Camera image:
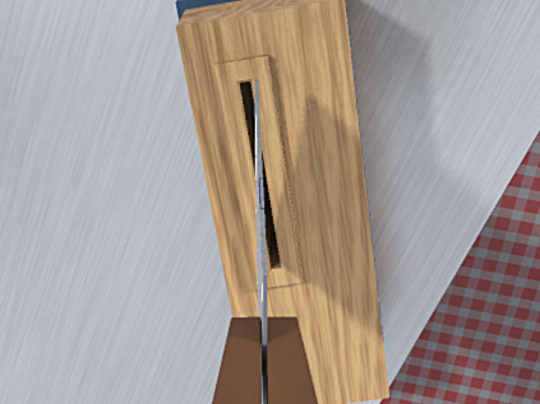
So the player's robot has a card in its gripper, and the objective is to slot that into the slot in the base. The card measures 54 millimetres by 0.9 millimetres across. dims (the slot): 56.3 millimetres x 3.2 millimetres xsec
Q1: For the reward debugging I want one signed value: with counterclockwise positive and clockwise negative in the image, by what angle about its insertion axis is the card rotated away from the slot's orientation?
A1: -8.6°
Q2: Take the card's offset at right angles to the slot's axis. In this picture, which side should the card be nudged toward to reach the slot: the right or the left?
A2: It should be nudged toward the right.
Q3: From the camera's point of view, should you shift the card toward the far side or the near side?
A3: The far side
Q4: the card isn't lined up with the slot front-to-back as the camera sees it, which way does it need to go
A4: back, away from the camera
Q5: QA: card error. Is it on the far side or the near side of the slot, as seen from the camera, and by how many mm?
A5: Near side, 5.8 mm
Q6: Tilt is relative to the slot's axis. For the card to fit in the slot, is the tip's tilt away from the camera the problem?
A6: No
